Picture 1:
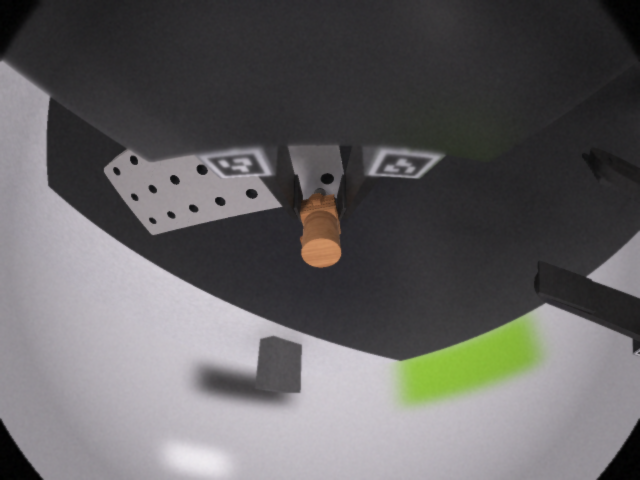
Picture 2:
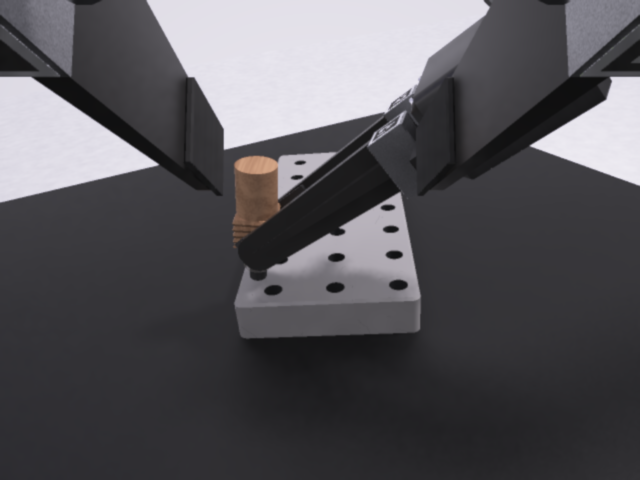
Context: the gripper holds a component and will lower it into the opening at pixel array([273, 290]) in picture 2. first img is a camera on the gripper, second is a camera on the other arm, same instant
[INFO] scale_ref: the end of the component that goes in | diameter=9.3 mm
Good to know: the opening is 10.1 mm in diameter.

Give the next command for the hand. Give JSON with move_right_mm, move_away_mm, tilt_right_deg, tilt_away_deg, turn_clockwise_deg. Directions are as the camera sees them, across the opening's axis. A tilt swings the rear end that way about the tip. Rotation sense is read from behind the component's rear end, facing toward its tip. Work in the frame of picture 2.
{"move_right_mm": 6.8, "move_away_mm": -9.0, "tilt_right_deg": -7, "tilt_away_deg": 4, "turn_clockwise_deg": 0}
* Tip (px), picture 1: [320, 193]
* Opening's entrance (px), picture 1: [327, 178]
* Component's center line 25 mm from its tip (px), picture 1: [320, 211]
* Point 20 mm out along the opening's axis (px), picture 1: [328, 194]
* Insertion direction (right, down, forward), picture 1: [0.00, -0.74, 0.67]
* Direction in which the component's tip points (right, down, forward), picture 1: [-0.01, -0.65, 0.76]
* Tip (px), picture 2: [258, 276]
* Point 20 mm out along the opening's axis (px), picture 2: [268, 258]
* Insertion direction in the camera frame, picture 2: [0.08, 0.87, 0.49]
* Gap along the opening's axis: 4.7 mm
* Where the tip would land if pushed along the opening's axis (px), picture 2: [259, 283]
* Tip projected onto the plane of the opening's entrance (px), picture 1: [320, 189]
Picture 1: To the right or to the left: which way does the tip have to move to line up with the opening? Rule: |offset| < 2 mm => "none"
Right
